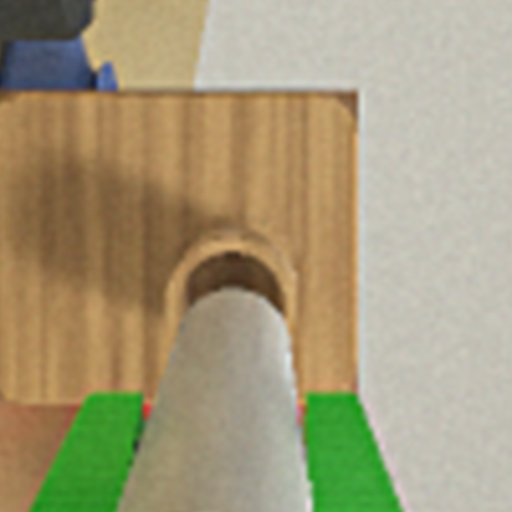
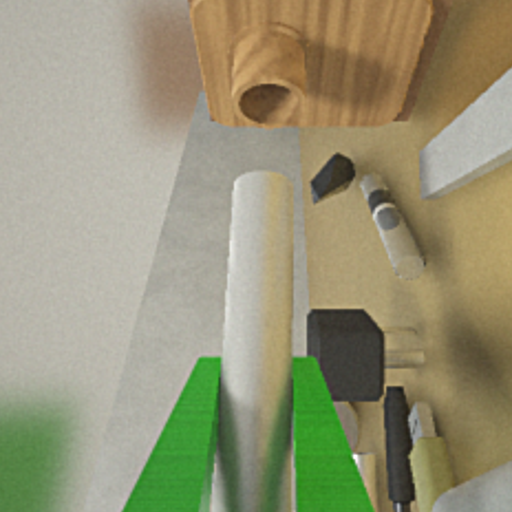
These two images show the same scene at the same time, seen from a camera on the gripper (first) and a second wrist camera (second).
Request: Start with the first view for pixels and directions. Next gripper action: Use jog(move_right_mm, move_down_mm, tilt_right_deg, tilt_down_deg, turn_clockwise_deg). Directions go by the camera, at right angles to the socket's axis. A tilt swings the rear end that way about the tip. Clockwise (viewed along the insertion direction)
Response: jog(-1.2, -0.8, -1, 0, 0)
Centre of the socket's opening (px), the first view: (231, 304)
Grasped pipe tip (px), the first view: (232, 345)
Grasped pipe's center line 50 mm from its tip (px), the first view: (222, 453)
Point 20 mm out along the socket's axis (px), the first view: (226, 327)
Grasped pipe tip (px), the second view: (263, 187)
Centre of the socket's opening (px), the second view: (268, 105)
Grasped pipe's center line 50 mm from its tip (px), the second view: (257, 374)
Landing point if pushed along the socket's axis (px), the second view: (264, 103)
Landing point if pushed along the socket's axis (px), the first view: (238, 309)
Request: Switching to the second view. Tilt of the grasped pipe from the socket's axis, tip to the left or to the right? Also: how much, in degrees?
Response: Right, 1°
